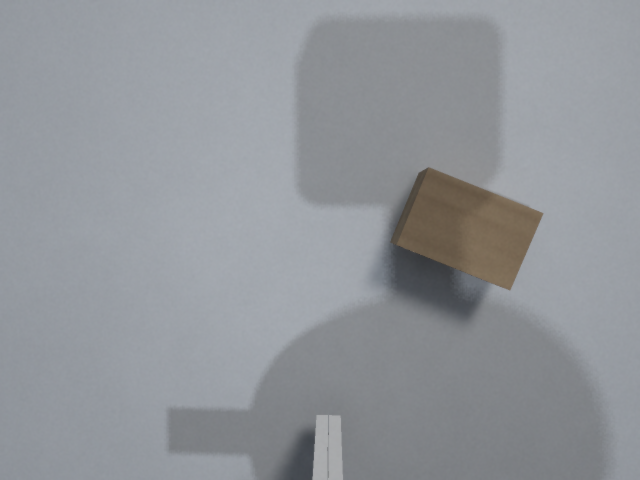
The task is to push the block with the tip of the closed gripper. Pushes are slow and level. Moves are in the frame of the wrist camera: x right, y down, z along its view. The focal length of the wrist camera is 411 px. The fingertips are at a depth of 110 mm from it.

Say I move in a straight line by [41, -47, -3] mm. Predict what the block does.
It slides, and turns counterclockwise by about 35° (seen from above).
